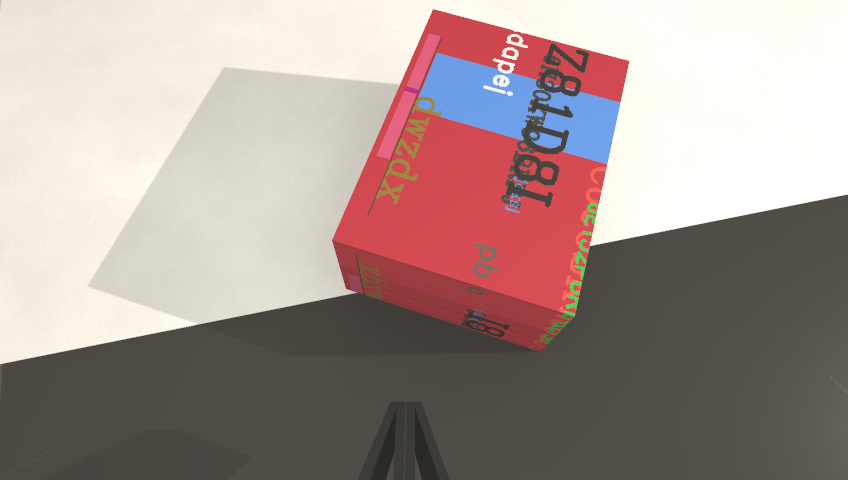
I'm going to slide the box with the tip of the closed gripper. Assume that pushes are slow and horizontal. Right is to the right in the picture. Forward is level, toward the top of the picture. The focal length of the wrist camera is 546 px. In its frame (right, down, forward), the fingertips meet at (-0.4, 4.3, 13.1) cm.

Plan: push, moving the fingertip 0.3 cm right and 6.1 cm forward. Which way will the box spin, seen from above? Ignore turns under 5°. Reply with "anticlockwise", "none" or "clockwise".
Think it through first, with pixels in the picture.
The push goes from (405, 421) to (419, 199).
In the picture, it goes mostly up.
The center of mass is at (485, 176). Projected to the push's height, it's at (489, 161).
The push's line passes left of the center of mass.
Pushing up, left of the center of mass, turns it clockwise.
Answer: clockwise

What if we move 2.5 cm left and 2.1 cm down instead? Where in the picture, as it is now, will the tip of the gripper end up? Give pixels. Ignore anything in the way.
(313, 429)

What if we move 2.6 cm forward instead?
(406, 314)
